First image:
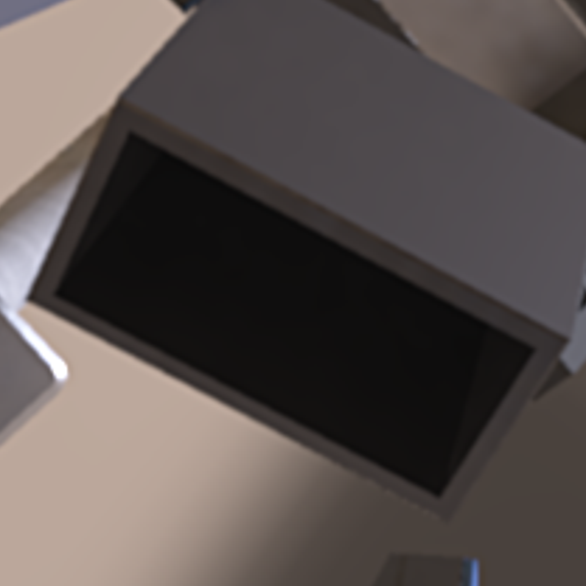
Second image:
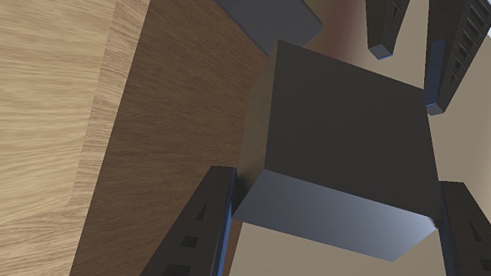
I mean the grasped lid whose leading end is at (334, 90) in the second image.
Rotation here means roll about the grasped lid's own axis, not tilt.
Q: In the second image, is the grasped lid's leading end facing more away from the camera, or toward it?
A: away

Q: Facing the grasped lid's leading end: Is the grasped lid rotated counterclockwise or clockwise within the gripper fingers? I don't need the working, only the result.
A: counterclockwise

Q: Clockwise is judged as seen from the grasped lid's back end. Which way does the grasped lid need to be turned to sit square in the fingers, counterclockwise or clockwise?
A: counterclockwise

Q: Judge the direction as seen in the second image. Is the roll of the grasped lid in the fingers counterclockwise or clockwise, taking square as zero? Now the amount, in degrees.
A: clockwise, 22°
